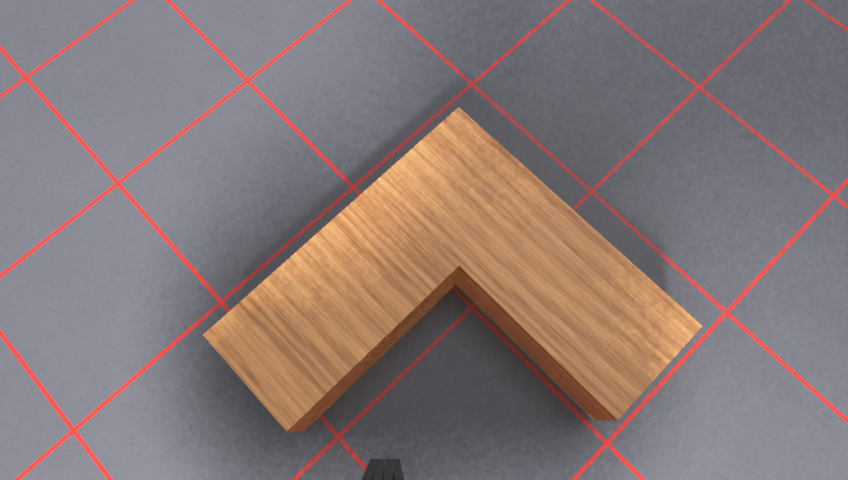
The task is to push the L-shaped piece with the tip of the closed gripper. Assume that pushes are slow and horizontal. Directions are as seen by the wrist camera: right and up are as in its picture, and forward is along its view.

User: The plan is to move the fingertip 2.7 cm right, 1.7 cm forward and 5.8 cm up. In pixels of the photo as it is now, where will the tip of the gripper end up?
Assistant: (499, 208)

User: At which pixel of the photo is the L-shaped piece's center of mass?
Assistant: (450, 280)

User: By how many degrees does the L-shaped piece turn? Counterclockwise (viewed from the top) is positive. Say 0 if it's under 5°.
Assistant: 16
